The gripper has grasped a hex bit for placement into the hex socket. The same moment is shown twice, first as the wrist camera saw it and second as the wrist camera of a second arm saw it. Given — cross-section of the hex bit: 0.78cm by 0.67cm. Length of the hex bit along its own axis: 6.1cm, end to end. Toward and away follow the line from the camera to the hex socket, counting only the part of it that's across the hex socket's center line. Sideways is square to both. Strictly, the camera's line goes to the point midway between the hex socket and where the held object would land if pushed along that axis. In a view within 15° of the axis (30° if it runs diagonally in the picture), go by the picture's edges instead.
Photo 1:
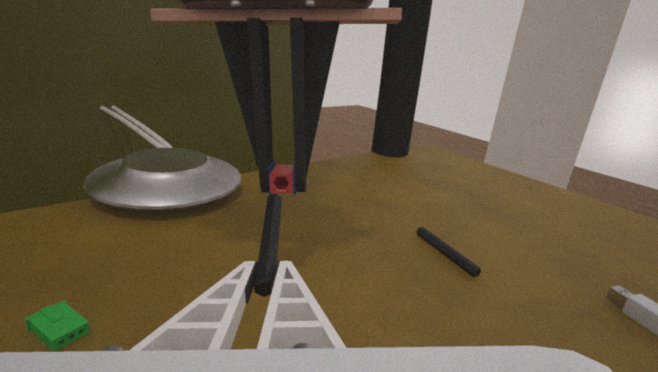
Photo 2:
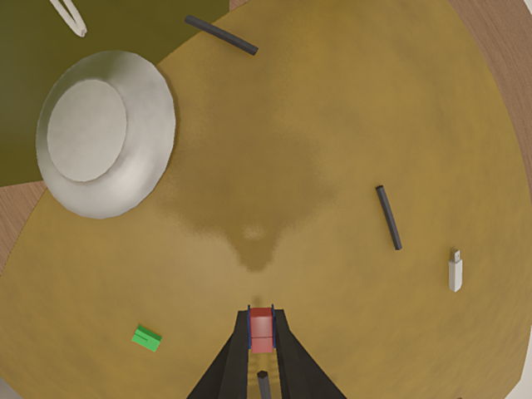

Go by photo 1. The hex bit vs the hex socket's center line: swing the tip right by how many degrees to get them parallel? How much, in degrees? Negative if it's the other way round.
+8
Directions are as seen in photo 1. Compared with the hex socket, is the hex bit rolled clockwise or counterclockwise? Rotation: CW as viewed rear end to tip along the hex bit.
counterclockwise
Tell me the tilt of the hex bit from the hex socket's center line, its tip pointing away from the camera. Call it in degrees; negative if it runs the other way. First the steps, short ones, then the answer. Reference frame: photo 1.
If it were straight, the hex bit would be seen about 19° from end-on
It's seen about 29° from end-on
Its rear end leans 29 - 19 = 10° farther from the camera, so its tip points closer to the camera
Final answer: -10
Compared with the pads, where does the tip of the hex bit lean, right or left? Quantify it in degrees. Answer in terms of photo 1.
left, 3 degrees
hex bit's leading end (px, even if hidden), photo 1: (274, 199)
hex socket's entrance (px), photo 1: (281, 183)
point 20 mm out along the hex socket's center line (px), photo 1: (276, 194)
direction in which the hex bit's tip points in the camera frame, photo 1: [-0.07, -0.47, 0.88]
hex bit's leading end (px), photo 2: (262, 374)
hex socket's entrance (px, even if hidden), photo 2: (262, 347)
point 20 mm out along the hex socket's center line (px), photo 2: (263, 372)
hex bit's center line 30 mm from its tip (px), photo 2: (266, 397)
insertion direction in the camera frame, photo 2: [-0.02, -1.00, -0.04]
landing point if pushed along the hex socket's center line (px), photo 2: (261, 345)
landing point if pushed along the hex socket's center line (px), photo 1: (280, 186)
